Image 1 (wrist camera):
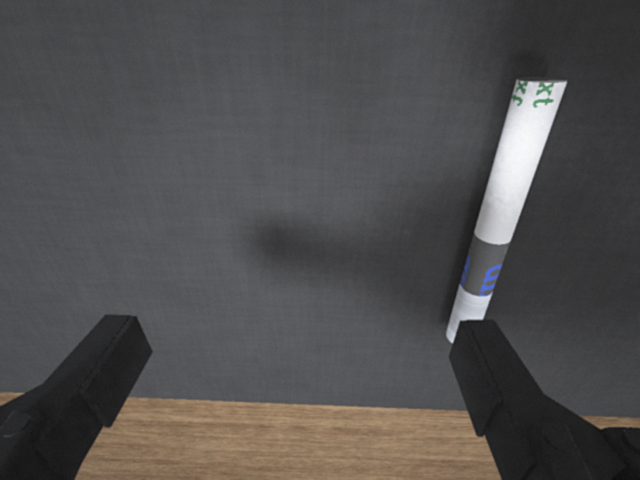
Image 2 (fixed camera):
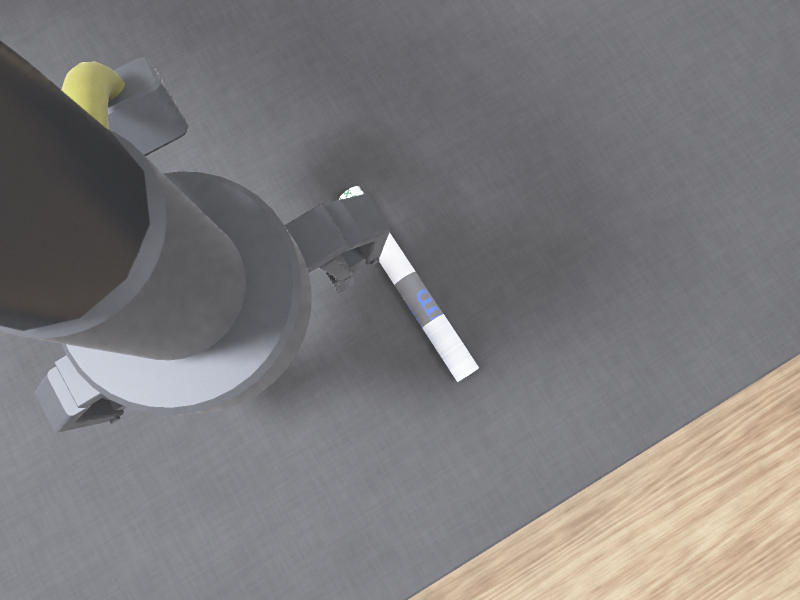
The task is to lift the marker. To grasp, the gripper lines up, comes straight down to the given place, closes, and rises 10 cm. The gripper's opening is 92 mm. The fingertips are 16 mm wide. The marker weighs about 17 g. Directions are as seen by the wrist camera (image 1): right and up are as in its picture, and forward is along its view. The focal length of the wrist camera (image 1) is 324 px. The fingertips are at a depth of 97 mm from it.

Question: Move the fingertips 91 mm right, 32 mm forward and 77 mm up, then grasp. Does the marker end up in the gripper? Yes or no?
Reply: Yes

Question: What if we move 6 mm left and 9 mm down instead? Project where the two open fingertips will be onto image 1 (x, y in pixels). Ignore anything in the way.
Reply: [126, 362] and [433, 368]

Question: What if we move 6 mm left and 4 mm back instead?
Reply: [115, 338] and [437, 343]

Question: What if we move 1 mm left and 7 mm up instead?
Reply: [143, 312] and [451, 316]
